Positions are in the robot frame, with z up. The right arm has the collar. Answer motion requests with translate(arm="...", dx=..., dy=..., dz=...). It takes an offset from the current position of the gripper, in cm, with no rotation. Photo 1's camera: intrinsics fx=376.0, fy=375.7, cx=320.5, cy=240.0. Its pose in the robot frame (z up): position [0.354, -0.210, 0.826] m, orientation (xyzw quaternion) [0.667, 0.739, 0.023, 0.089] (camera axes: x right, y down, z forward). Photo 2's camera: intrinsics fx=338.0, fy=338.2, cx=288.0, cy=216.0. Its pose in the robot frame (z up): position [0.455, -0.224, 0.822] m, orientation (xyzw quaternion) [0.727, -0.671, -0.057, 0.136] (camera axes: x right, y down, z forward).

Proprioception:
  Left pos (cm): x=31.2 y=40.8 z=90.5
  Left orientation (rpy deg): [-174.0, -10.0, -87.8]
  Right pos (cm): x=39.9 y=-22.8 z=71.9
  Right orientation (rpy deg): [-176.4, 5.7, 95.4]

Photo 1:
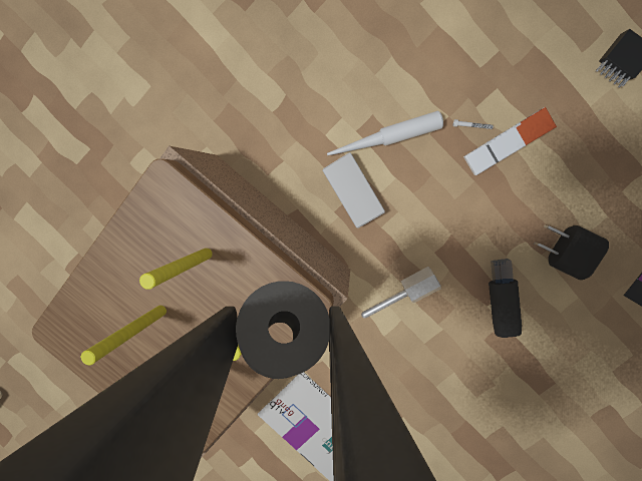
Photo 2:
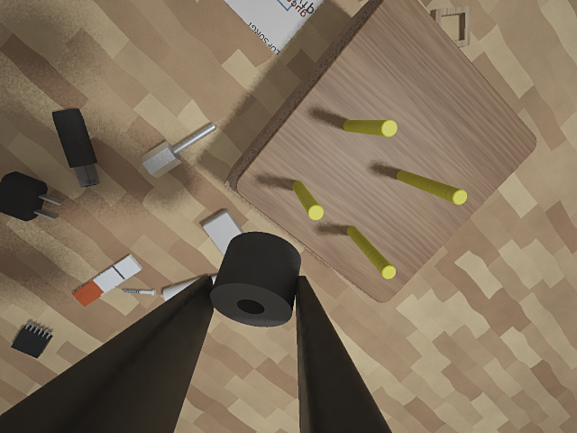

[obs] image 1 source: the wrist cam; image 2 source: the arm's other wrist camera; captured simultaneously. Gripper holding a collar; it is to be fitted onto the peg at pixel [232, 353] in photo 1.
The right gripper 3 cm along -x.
translate(arm="right", dx=-3.0, dy=0.0, dz=0.0)
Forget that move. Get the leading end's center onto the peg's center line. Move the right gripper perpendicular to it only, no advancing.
translate(arm="right", dx=1.5, dy=-2.0, dz=0.0)
